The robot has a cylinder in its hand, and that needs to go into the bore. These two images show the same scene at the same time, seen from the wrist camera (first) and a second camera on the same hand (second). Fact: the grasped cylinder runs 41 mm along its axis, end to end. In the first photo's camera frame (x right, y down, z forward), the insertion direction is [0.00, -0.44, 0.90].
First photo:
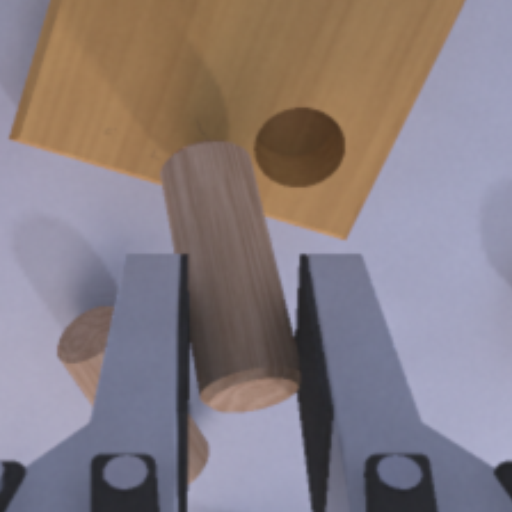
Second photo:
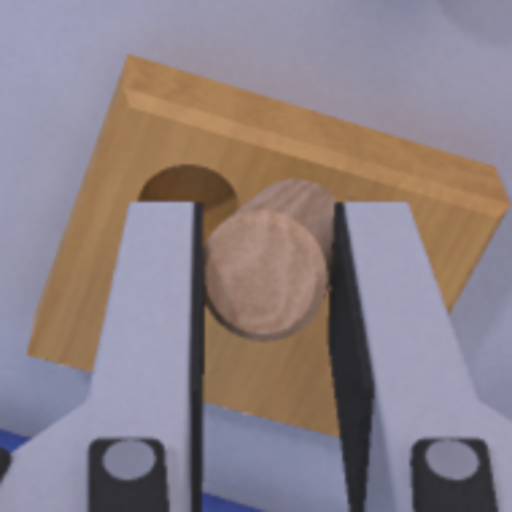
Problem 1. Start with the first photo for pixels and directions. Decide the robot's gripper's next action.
Swing the cylinder's back end 7° left and 29° to the near side, pivoting on its tip. Shift the cylinder 16.4 mm right and 2.1 mm to the far side. Then slide it straight in.
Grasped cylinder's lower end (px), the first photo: x=204, y=162
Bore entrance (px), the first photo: x=299, y=148
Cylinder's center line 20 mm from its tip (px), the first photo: x=226, y=268
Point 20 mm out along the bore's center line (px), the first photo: x=311, y=210
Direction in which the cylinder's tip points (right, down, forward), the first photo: [-0.17, -0.80, 0.58]
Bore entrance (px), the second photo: x=188, y=207
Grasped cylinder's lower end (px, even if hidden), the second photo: x=296, y=229
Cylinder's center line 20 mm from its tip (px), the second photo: x=281, y=250
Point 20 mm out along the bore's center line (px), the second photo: x=185, y=290
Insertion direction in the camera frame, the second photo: [0.00, -0.44, 0.90]
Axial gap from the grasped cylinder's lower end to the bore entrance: 5.4 mm
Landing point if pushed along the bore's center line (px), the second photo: x=294, y=208
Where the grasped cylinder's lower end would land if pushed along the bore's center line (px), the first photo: x=204, y=147
